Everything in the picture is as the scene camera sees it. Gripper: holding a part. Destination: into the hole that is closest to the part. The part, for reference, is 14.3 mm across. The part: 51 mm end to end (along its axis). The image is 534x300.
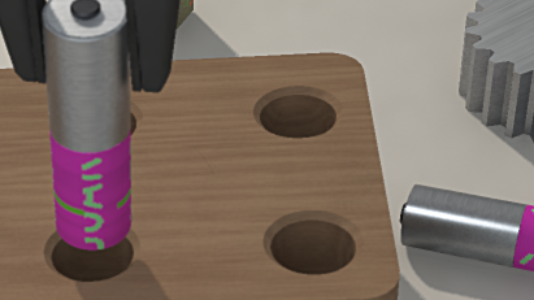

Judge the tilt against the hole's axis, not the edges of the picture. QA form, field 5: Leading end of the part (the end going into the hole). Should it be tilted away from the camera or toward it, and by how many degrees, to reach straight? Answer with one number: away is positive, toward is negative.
-7°
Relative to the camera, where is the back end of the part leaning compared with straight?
Toward the camera
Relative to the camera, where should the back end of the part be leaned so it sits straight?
Away from the camera
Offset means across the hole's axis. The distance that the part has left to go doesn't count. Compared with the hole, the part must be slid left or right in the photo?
Left
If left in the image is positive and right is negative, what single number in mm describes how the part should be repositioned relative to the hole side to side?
+0.8 mm
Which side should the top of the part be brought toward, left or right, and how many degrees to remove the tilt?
Left, 2°
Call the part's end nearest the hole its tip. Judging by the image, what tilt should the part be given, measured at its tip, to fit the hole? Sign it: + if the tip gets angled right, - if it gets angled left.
2°
